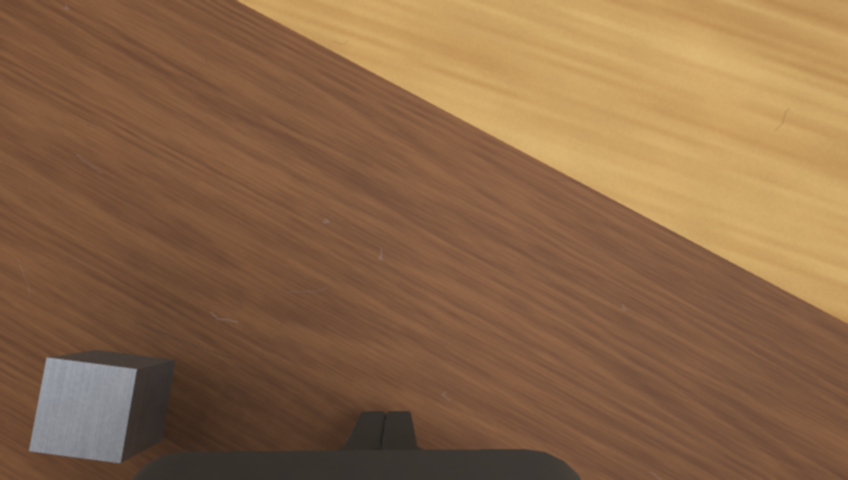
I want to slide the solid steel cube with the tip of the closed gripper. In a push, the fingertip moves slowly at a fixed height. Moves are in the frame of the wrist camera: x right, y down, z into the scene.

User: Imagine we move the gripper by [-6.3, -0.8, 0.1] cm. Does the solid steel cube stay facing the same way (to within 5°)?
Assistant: Yes.

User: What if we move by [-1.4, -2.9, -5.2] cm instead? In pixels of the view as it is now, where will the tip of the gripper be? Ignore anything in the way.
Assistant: [275, 368]
